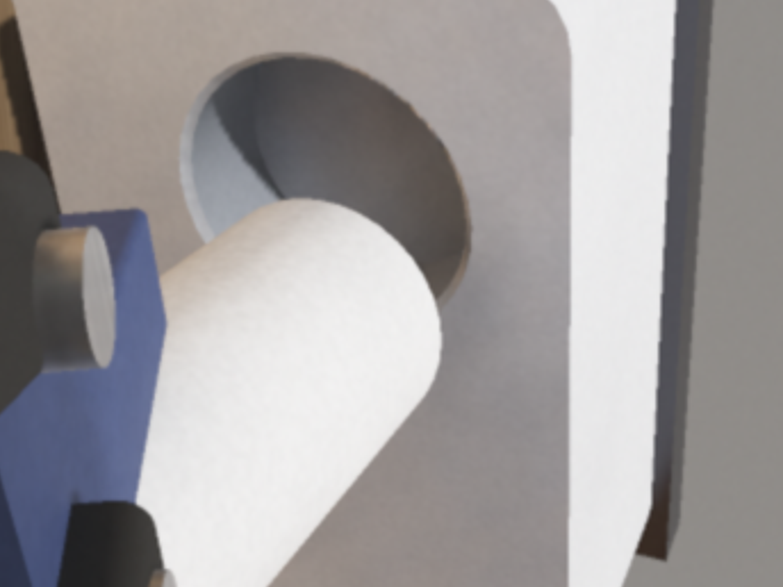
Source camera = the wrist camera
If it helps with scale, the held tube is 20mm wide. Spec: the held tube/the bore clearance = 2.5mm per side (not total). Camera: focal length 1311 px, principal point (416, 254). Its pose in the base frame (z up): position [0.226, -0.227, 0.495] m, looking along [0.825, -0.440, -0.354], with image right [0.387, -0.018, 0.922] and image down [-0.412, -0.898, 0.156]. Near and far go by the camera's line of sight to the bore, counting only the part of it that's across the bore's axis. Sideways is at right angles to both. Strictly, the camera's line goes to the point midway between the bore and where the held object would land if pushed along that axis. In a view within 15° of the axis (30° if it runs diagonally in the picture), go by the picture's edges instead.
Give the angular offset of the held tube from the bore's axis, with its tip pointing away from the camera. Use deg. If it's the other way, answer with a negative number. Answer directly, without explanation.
6
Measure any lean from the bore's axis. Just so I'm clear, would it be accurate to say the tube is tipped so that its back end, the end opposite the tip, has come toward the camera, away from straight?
Yes
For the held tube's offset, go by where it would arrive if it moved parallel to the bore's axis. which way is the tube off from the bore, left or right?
right
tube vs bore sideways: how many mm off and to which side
6.2 mm, right
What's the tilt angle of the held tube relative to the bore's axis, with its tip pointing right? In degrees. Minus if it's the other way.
5
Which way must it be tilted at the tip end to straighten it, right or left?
left
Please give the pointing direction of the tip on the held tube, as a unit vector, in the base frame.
[1.00, -0.04, 0.00]
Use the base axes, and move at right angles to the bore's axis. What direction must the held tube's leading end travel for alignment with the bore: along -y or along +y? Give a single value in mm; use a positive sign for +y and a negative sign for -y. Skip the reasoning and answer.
5.7
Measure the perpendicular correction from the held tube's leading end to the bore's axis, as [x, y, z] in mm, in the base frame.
[-0.6, 5.7, -3.4]
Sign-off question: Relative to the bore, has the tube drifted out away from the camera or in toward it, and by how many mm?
Out away from the camera, 2.3 mm
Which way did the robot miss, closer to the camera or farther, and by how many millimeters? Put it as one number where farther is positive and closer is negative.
+2.3 mm
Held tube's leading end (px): (322, 318)
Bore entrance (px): (320, 203)
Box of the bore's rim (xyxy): [187, 60, 462, 331]
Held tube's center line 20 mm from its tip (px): (185, 445)
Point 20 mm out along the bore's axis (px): (194, 337)
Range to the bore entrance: 10.8 cm
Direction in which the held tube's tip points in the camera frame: [0.39, -0.38, 0.84]
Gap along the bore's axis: 7.6 mm
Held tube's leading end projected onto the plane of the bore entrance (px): (362, 268)
